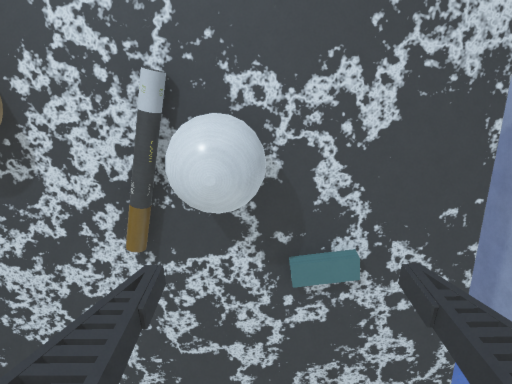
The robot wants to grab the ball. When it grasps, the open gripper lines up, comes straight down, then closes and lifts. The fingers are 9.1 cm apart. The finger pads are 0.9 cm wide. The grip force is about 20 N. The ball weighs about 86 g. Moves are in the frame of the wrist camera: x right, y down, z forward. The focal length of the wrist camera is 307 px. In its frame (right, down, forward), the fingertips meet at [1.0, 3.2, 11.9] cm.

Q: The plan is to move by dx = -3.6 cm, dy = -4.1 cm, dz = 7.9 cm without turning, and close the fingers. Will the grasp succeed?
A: Yes.

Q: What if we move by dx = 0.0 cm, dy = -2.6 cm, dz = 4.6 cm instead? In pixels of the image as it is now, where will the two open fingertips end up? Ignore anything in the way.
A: [190, 203] and [359, 202]

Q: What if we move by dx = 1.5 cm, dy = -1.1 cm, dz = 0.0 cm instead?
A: [203, 245] and [438, 244]

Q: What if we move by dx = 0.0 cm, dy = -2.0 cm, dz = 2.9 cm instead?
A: [183, 217] and [370, 216]

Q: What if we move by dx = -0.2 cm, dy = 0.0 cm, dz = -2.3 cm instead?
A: [138, 294] and [428, 292]

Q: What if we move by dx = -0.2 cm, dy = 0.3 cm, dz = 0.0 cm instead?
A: [159, 281] and [393, 280]

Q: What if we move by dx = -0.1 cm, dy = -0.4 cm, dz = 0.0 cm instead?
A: [163, 264] and [397, 263]

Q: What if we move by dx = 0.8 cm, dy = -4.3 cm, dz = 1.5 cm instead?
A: [193, 167] and [401, 166]

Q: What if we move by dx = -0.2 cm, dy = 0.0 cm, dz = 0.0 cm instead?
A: [159, 274] and [393, 273]
